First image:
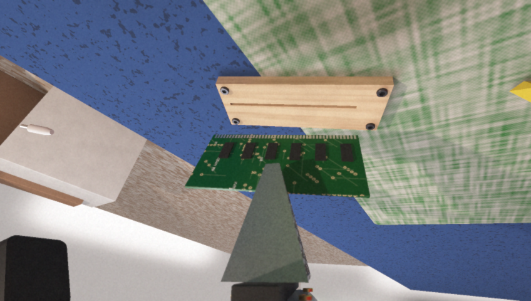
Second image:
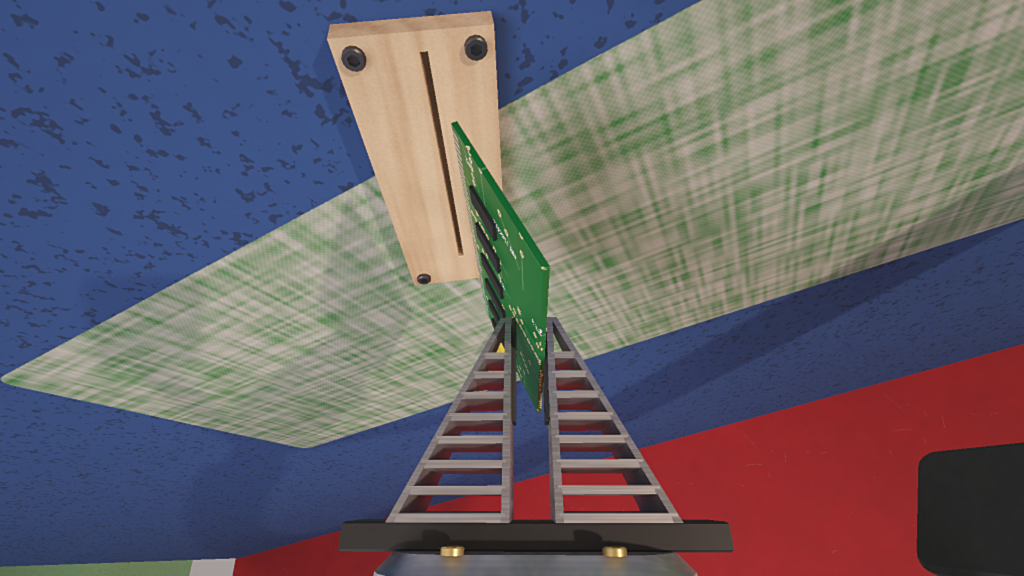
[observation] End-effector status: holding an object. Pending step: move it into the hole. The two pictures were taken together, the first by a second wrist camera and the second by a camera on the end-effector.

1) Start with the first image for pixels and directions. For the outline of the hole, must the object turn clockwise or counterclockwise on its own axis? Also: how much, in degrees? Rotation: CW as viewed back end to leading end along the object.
2° clockwise

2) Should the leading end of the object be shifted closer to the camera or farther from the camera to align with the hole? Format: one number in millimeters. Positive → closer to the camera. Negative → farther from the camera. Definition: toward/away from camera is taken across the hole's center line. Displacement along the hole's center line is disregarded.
-7.3

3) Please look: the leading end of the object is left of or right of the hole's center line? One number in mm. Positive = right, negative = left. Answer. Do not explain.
-2.8

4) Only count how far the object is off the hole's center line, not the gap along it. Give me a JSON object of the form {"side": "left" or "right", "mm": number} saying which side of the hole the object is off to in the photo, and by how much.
{"side": "left", "mm": 2.8}

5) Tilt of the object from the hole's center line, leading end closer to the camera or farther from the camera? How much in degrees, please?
18° farther
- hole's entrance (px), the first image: [290, 105]
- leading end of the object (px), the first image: [281, 135]
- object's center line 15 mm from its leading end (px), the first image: [278, 150]
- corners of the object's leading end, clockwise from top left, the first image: [217, 134], [353, 134], [353, 137], [217, 136]
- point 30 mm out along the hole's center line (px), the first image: [285, 138]
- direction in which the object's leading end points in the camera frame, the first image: [0.17, -0.63, 0.76]
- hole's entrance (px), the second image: [447, 178]
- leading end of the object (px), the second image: [475, 241]
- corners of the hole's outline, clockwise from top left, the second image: [421, 58], [428, 58], [463, 253], [458, 254]
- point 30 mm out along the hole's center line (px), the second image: [451, 239]
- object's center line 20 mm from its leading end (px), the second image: [500, 287]
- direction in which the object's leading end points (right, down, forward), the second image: [-0.43, -0.76, 0.49]
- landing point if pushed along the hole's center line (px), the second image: [467, 172]
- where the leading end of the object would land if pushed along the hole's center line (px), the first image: [287, 98]
